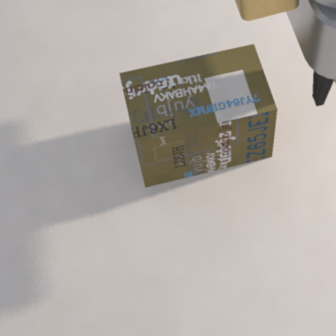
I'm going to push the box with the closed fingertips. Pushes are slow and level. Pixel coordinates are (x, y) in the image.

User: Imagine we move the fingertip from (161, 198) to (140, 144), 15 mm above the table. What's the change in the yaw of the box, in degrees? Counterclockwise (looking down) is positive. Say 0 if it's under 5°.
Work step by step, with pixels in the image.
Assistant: In the image, it goes mostly up.
The center of mass is at (198, 116). Projected to the push's height, it's at (199, 131).
The push's line passes left of the center of mass.
Pushing up, left of the center of mass, turns it clockwise.
Answer: -32
